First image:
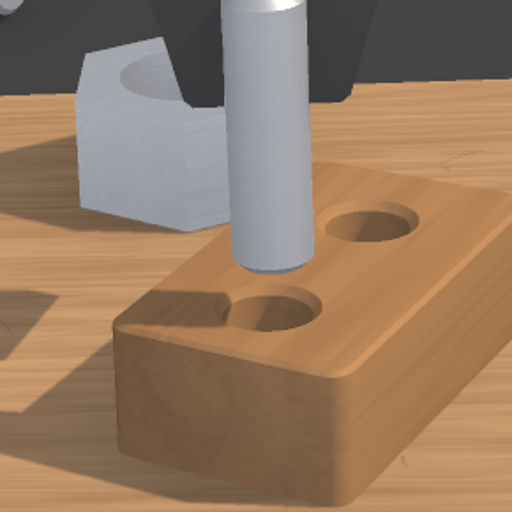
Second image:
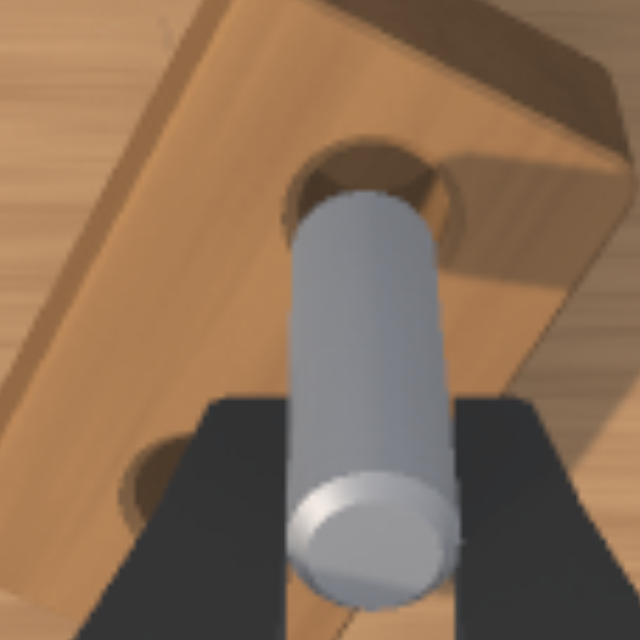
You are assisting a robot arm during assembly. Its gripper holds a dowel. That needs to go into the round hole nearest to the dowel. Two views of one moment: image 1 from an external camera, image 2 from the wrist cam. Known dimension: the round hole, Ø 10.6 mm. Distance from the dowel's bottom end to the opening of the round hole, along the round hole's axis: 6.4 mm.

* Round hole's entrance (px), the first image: (267, 307)
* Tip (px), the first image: (273, 262)
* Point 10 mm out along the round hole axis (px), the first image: (266, 230)
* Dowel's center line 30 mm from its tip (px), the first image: (263, 16)
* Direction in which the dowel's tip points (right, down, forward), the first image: [0.11, 0.91, 0.41]
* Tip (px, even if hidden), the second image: (362, 247)
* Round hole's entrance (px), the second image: (373, 220)
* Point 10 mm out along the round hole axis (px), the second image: (374, 288)
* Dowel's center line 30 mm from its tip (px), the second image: (373, 520)
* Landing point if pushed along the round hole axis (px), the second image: (363, 204)
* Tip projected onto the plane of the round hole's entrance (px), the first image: (274, 311)
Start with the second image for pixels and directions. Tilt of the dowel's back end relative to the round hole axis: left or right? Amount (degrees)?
Right, 1°
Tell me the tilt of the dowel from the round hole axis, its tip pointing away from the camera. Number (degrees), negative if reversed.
-3
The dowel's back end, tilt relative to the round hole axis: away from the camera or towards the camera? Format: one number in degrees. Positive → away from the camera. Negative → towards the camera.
3
